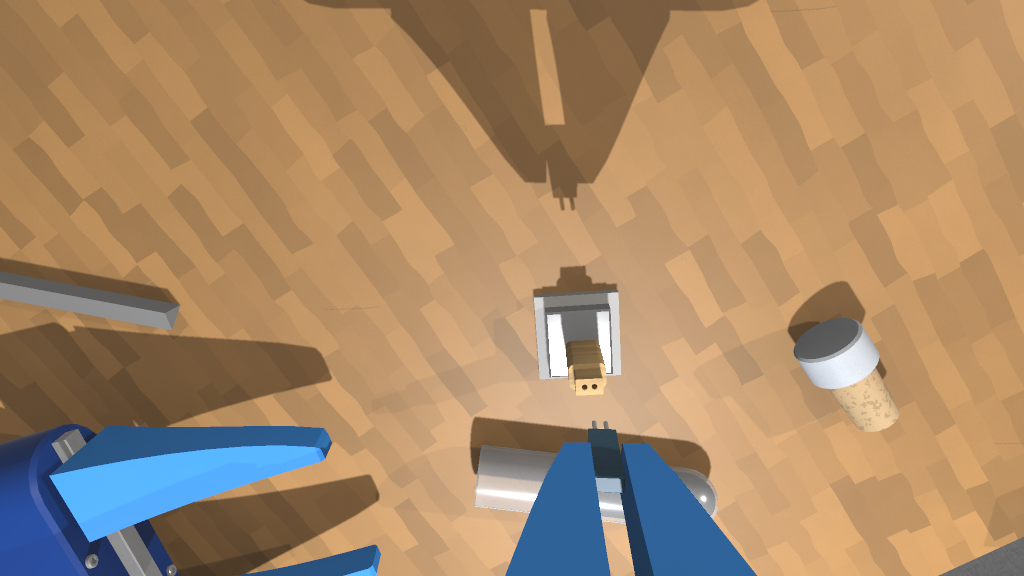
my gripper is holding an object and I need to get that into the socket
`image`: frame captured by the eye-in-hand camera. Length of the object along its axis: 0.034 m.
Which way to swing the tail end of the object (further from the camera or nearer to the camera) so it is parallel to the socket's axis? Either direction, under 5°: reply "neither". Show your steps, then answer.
If it were straight, the object would be seen about 29° from end-on
It's seen about 27° from end-on
Its tail end leans 29 - 27 = 2° nearer to the camera, so its tip points further from the camera
So: neither
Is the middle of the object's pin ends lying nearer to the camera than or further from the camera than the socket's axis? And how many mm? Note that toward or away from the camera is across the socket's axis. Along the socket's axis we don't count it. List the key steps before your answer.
Tip at x=599, y=422, socket at x=589, y=387
Gap along the axis ≈ 31.5 mm
Pushed straight in, it lands at x=591, y=379
Its miss has a component of 7.5 px nearer to the camera
Scale that way ≈ 2.6 px/mm
Offset = 7.5 / 2.6 = 2.9 mm
So: 2.9 mm nearer
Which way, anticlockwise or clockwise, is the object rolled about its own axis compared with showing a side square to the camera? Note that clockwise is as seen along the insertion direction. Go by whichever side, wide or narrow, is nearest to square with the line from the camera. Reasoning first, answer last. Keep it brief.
Across its tip, its midline runs from x=591, y=422 to x=607, y=423
Square to the camera, that would run from x=591, y=423 to x=607, y=421
So it's rolled about 10° clockwise
So: Clockwise
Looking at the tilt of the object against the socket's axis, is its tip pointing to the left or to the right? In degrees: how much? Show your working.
Tip at x=599, y=422
30 mm back along its center line: x=607, y=477
If it were straight, that would be at x=611, y=479
The difference has a component of 3.0 px to the left
At about 3.92 px/mm, that's 3.0 / 3.92 = 0.8 mm
Its tail end leans asin(0.8 / 30) = 2° that way, so its tip points to the right
So: 2° right
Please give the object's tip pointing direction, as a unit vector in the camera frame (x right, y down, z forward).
[0.07, -0.25, 0.96]
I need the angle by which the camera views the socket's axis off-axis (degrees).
26
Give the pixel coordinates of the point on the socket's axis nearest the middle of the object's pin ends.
x=597, y=431
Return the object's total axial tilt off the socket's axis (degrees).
2
